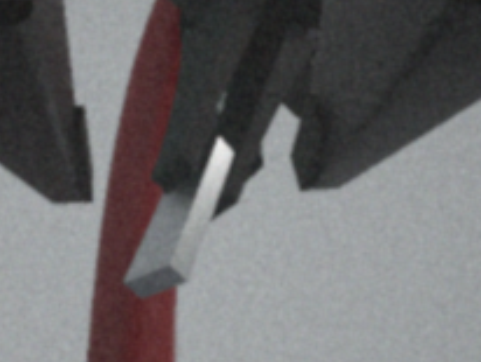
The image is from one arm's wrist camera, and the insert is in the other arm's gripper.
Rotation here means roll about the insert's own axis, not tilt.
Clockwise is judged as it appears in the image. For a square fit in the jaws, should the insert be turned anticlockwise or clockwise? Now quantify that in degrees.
9° anticlockwise
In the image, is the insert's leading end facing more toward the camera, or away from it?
Toward
